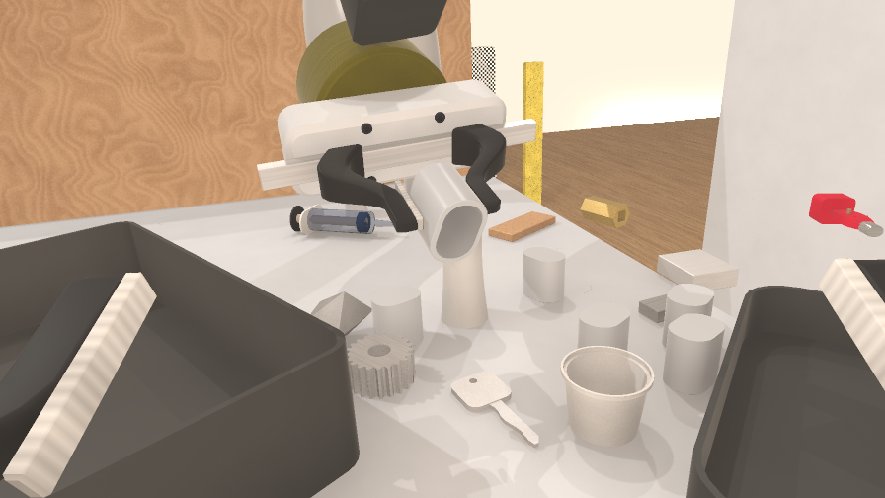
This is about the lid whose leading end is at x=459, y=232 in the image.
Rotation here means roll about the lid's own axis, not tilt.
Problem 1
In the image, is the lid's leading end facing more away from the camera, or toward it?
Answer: toward

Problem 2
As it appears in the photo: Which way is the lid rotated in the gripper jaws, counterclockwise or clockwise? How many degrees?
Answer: clockwise, 18°

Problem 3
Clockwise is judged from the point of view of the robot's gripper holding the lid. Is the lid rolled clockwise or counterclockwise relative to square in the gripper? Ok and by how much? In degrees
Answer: counterclockwise, 18°
